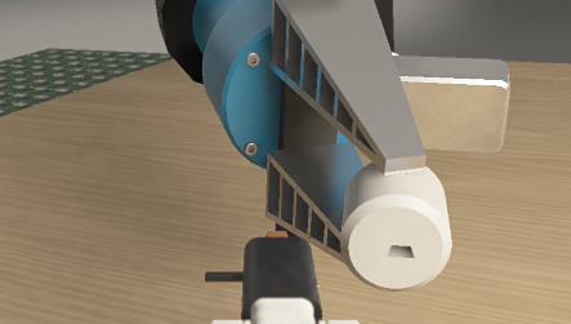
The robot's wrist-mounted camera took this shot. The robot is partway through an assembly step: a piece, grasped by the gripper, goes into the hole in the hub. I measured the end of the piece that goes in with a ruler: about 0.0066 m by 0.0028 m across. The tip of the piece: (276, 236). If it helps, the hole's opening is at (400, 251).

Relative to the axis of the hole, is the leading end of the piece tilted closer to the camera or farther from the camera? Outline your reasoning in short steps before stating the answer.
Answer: If it were straight, the piece would be seen about 28° from end-on
It's seen about 20° from end-on
Its back end leans 28 - 20 = 8° closer to the camera, so its leading end points farther from the camera
Answer: farther
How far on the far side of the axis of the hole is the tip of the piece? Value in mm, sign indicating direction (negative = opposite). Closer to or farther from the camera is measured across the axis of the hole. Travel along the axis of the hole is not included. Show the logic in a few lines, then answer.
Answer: Leading end at (276, 236), hole at (400, 251)
Gap along the axis ≈ 9.7 mm
Pushed straight in, it lands at (281, 219)
Its miss has a component of 19.7 px closer to the camera
Scale that way ≈ 3.44 px/mm
Offset = 19.7 / 3.44 = 5.7 mm
Answer: -5.7
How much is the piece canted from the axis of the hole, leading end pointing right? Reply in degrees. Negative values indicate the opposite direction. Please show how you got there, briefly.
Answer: Leading end at (276, 236)
30 mm back along its center line: (279, 283)
If it were straight, that would be at (260, 300)
The difference has a component of 17.9 px right
At about 4.63 px/mm, that's 17.9 / 4.63 = 3.9 mm
Its back end leans asin(3.9 / 30) = 7° that way, so its leading end points left
Answer: -7
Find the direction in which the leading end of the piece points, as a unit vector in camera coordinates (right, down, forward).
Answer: [0.00, -0.32, 0.95]
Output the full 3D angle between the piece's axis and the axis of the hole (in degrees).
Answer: 11°
